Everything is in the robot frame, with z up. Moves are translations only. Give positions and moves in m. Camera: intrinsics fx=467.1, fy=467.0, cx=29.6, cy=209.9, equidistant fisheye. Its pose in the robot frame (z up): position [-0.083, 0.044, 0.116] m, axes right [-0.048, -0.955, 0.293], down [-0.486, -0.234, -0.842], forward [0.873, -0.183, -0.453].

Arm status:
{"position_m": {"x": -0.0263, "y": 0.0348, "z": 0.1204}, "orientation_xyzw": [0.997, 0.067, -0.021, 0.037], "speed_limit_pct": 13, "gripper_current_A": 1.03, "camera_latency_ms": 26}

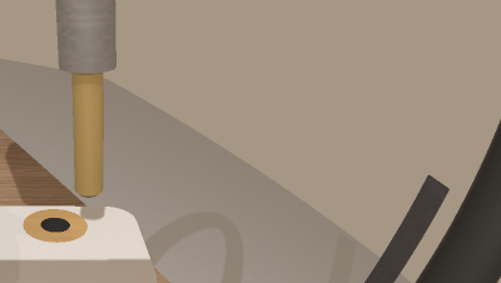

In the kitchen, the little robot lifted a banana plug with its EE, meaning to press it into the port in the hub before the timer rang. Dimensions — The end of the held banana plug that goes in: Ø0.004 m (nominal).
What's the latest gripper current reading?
1.03 A
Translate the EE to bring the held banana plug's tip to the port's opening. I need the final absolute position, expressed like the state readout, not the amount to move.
{"x": -0.0217, "y": 0.0364, "z": 0.1117}
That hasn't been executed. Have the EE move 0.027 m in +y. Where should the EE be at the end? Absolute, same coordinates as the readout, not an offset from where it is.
{"x": -0.0263, "y": 0.0618, "z": 0.1204}
